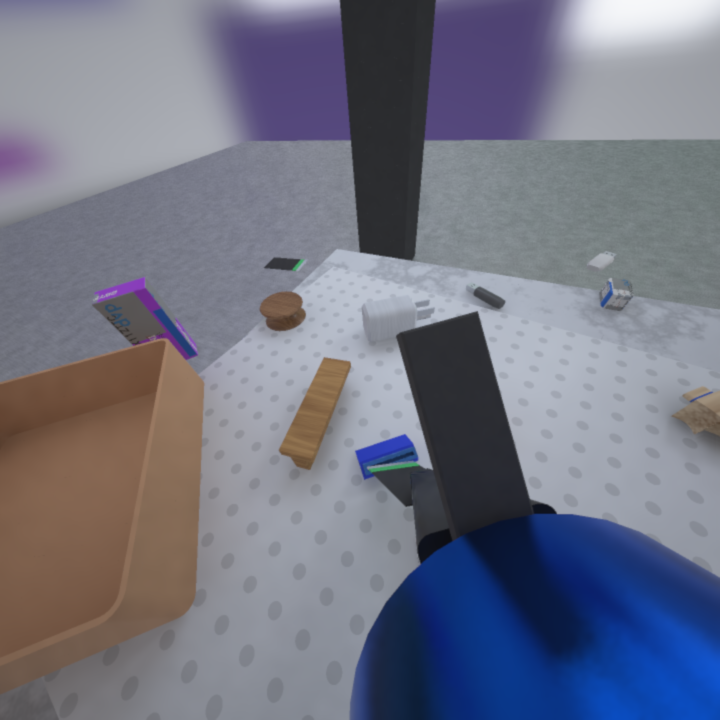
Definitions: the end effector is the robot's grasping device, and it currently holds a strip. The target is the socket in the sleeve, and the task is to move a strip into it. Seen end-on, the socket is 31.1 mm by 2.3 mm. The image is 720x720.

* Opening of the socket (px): (391, 460)
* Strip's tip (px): (390, 464)
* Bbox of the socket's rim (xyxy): [367, 451, 414, 470]
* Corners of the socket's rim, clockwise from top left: (367, 467), (412, 451), (414, 454), (368, 470)
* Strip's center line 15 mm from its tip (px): (400, 471)
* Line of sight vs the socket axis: 11°
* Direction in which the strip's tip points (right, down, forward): [-0.25, 0.07, 0.96]
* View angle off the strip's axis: 26°
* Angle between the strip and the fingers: 15°
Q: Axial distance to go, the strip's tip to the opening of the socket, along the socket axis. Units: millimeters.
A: Unclear from nearly end-on: roughly 0 to 12 mm. A side view would help.
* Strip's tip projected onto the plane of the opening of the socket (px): (388, 463)
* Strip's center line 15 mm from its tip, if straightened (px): (395, 466)
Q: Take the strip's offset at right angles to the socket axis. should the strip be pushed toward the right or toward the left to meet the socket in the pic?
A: toward the right
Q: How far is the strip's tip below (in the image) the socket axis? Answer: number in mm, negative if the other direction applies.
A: 2
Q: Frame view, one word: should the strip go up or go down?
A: up
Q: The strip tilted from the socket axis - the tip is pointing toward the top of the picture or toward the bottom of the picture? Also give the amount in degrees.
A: 11° up
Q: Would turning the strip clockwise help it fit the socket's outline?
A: No.
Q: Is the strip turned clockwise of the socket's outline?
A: Yes.
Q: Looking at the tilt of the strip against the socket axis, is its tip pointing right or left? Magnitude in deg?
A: 11° left
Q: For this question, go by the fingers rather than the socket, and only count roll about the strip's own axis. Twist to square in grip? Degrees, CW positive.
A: -13°
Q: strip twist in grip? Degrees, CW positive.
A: +13°
